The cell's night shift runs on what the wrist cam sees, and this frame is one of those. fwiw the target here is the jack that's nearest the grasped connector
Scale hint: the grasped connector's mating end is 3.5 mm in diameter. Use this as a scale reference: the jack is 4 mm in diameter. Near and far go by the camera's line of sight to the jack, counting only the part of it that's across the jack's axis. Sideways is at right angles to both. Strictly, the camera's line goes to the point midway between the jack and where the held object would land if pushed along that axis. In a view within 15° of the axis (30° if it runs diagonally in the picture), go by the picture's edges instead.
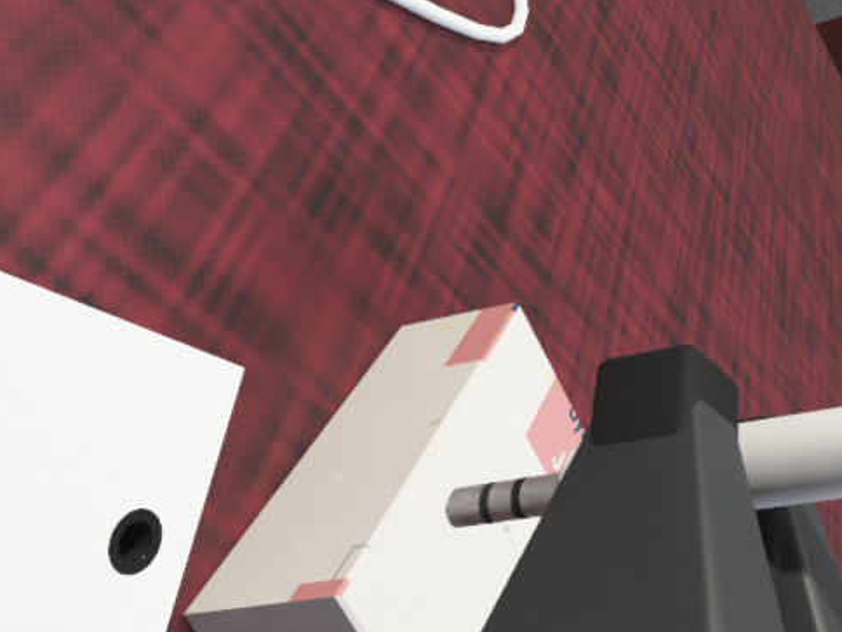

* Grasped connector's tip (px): [453, 508]
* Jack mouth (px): [135, 541]
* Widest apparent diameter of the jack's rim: 44 px
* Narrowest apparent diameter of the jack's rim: 31 px
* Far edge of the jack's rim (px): [152, 539]
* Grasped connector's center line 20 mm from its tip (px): [636, 481]
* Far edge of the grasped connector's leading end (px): [461, 507]
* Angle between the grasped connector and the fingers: 90°
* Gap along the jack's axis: 39.7 mm
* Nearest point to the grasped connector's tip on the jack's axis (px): [442, 495]

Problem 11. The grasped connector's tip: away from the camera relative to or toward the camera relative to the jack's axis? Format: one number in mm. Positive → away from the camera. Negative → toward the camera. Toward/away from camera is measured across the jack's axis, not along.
1.7

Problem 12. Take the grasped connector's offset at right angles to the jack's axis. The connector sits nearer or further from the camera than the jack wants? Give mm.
Further, 1.7 mm.
